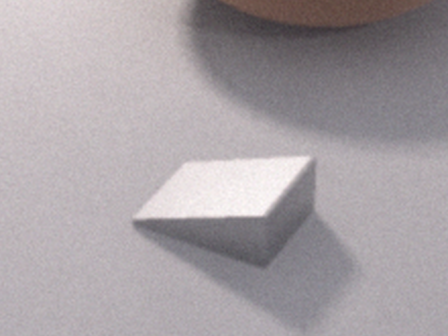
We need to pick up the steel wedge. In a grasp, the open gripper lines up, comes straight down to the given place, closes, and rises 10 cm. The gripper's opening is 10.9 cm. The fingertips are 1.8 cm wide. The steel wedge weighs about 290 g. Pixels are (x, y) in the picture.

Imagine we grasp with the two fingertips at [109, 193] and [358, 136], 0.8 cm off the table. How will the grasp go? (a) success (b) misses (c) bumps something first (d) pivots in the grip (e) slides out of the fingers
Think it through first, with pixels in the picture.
Way in: clear.
The fingers overlap it by 0.7 cm from their tips.
They meet a corner or a slope.
That's too steep for friction to hold.
Answer: e
